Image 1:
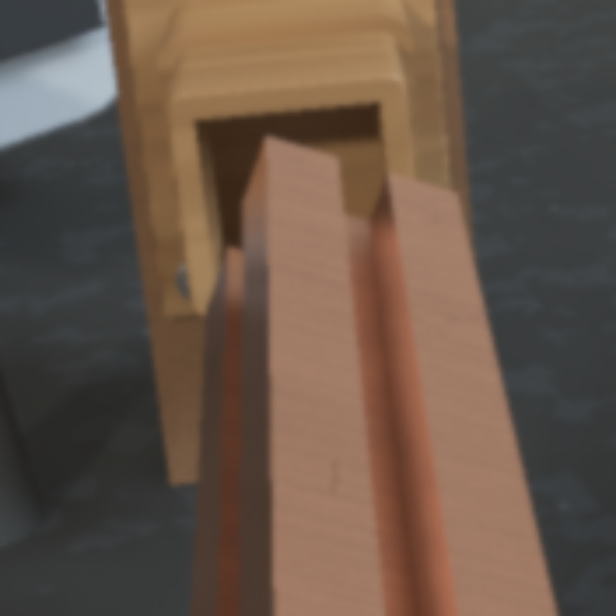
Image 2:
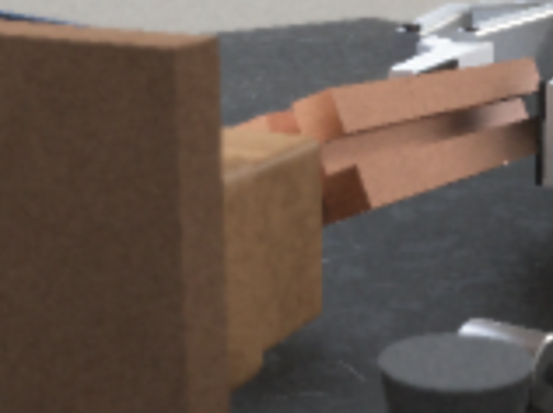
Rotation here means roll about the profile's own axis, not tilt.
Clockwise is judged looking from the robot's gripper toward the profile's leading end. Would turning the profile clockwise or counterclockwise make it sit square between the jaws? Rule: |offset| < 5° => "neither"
counterclockwise
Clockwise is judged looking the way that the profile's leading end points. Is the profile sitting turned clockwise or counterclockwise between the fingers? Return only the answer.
clockwise
